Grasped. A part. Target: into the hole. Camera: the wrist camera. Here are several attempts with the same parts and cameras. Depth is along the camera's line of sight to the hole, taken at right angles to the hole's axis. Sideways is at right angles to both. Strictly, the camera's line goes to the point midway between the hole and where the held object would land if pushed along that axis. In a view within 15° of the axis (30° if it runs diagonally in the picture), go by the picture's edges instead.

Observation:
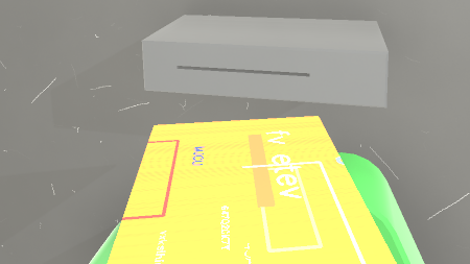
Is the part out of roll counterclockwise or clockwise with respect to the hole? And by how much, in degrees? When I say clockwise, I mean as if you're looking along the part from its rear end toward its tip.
0°
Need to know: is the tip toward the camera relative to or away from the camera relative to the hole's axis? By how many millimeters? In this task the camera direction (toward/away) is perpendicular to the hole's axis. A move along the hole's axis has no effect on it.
2.5 mm away
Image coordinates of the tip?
(237, 121)
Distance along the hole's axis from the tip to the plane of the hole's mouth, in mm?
29.1 mm

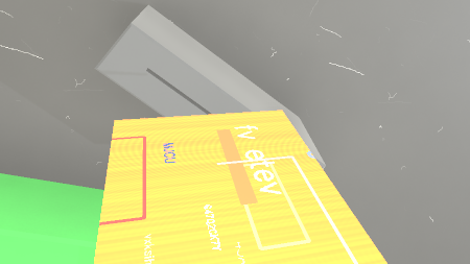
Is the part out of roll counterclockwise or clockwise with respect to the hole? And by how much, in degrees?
35° counterclockwise
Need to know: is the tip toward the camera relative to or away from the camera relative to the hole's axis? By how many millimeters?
9.2 mm toward
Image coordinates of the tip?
(202, 115)
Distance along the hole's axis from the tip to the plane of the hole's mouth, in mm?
27.6 mm

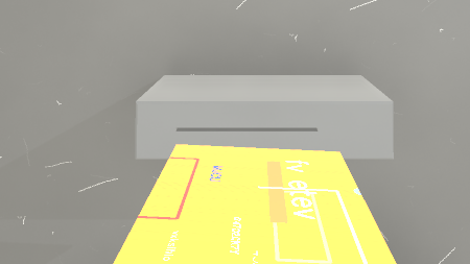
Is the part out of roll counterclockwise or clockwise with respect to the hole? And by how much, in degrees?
3° clockwise
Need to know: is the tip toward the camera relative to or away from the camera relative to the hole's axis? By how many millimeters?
1.0 mm toward
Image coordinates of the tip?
(258, 149)
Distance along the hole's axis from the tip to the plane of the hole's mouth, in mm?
20.8 mm

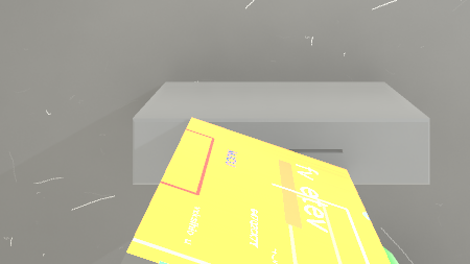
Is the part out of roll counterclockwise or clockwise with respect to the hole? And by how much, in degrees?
19° clockwise
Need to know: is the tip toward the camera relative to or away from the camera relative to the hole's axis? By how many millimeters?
2.1 mm toward
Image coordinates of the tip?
(268, 144)
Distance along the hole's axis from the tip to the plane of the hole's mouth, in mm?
0.2 mm

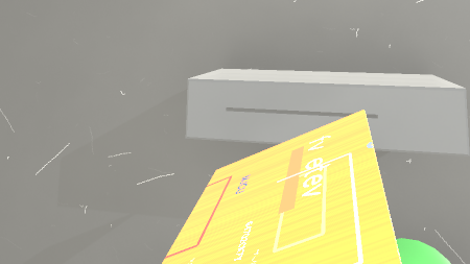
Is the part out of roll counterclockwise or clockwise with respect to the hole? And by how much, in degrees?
25° counterclockwise
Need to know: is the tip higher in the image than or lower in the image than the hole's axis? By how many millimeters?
7.1 mm lower
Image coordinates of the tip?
(288, 141)
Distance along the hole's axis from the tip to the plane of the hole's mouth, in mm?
Hard to tell from nearly end-on: roughly 1 to 17 mm. A side view would help.

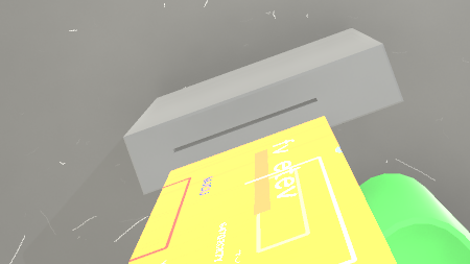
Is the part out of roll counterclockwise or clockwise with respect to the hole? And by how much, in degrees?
0°
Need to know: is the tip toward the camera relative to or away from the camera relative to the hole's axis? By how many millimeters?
2.5 mm away
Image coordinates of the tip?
(248, 144)
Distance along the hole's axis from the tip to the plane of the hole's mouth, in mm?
10.4 mm

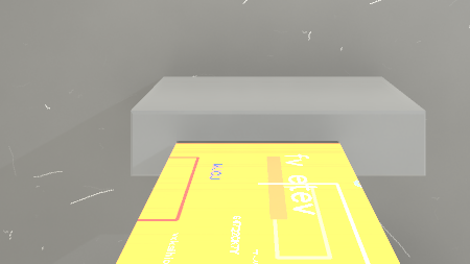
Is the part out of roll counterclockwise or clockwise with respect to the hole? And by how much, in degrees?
0°
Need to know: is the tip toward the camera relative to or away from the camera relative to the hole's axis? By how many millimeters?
0.0 mm
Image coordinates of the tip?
(258, 144)
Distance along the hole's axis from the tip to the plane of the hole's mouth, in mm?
1.4 mm

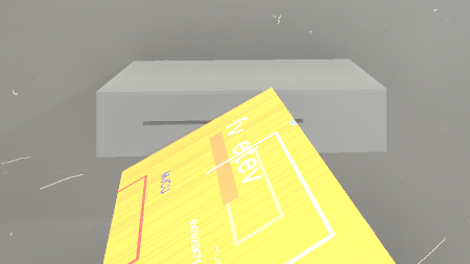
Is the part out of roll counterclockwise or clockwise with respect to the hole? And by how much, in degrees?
27° counterclockwise
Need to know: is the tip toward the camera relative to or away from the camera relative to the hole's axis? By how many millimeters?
1.8 mm away
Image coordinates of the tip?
(199, 128)
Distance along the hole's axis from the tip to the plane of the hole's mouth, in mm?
4.6 mm
